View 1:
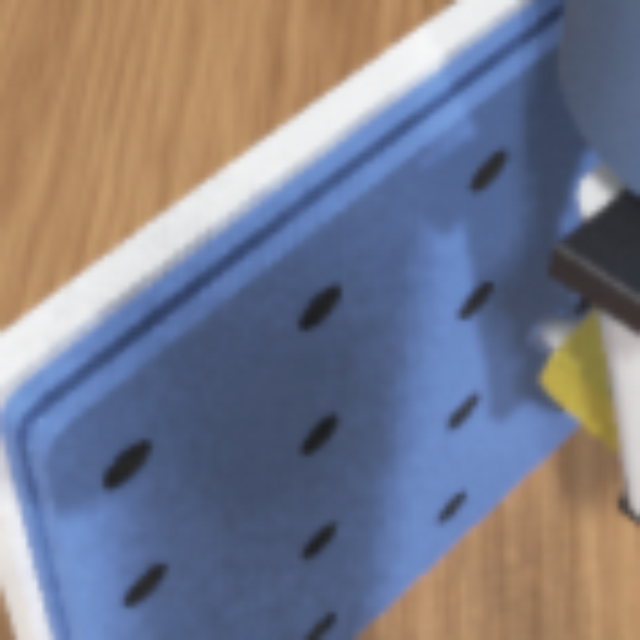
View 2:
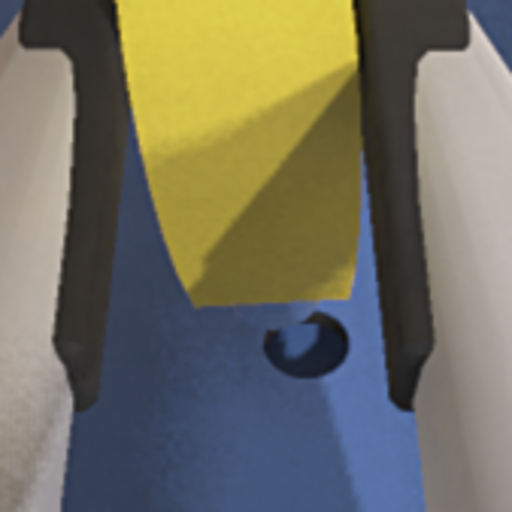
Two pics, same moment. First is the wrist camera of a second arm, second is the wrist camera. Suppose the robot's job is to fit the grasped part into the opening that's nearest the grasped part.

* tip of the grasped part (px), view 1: x=541, y=322
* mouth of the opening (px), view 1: x=475, y=301
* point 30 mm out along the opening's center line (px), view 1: x=616, y=398
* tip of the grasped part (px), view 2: x=275, y=300
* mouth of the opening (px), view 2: x=306, y=343
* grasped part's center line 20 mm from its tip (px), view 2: x=258, y=156
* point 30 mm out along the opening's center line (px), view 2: x=321, y=190
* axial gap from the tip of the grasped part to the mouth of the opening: 11.3 mm
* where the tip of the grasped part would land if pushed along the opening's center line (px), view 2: x=273, y=350
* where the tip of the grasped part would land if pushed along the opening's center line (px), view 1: x=489, y=287
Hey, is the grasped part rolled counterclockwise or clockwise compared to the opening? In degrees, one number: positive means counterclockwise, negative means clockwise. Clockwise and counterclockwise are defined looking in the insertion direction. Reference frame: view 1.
-4
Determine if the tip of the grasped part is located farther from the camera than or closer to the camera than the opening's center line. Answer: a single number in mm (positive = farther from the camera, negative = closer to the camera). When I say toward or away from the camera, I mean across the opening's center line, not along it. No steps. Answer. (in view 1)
1.7
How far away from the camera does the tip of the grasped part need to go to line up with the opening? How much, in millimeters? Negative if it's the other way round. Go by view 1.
-1.7
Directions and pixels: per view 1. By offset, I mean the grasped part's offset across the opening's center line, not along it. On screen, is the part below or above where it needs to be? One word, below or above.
above
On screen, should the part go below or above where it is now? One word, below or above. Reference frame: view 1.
below
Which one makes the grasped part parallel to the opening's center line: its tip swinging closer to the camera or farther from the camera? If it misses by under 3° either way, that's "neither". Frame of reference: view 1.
farther
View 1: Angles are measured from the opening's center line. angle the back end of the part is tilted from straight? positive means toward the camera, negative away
-11°
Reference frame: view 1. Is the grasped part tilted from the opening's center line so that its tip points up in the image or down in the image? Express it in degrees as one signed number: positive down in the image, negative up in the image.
-2
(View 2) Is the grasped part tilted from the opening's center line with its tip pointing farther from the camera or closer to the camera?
closer
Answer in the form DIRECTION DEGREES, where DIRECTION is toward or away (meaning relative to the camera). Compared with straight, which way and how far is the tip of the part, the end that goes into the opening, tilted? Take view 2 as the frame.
toward 9
